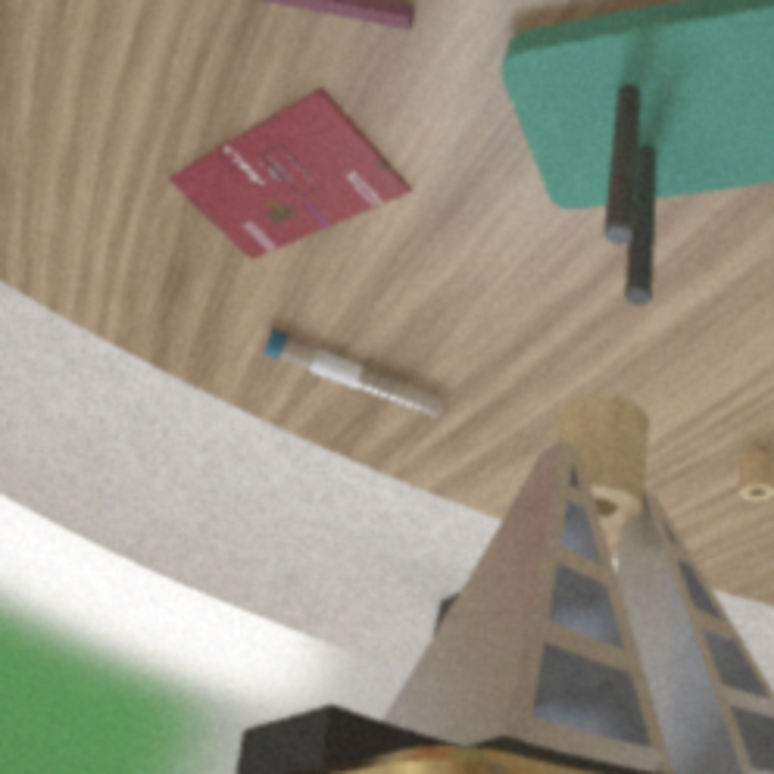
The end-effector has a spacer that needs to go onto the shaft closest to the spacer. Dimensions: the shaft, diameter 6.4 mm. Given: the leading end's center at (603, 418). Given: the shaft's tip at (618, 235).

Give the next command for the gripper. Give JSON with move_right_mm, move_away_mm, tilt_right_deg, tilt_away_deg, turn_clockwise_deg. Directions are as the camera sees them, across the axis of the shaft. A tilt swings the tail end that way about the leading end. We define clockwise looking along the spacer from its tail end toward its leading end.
{"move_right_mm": -0.5, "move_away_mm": 0.4, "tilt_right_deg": 0, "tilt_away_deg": 0, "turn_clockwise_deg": 0}
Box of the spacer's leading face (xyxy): [559, 393, 648, 440]
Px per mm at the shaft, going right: 4.8
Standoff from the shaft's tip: 45 mm
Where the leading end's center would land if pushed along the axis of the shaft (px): (620, 234)
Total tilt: 0°
